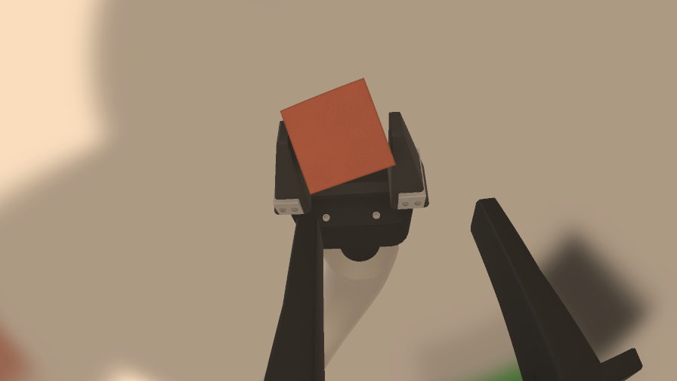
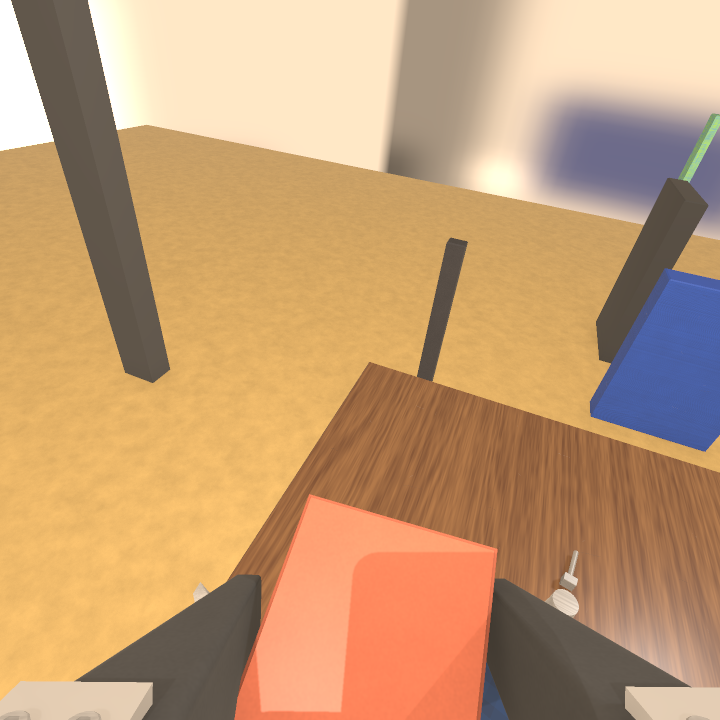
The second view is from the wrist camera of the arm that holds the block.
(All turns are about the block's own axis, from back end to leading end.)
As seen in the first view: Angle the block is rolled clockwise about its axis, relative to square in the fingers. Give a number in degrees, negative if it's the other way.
-16
